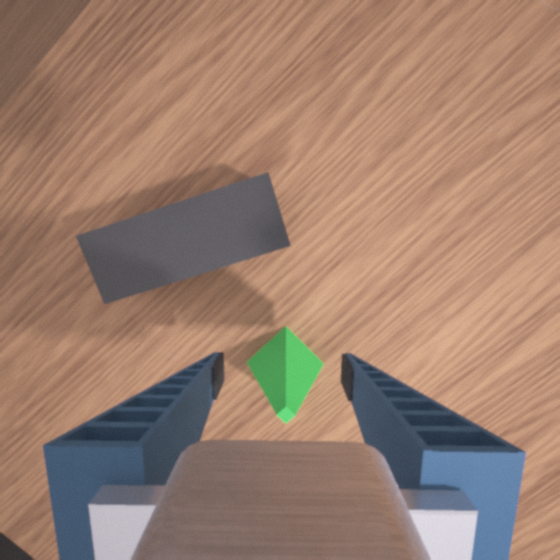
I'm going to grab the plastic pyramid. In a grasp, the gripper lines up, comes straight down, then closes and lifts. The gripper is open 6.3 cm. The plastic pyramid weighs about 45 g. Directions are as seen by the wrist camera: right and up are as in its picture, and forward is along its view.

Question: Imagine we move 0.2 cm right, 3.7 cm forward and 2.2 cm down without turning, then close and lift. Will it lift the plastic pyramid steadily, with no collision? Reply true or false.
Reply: true

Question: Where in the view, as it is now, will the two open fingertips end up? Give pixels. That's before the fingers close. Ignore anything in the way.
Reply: [238, 380] and [331, 381]

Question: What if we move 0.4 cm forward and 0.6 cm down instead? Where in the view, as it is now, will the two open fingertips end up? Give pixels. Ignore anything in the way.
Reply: [225, 374] and [339, 376]
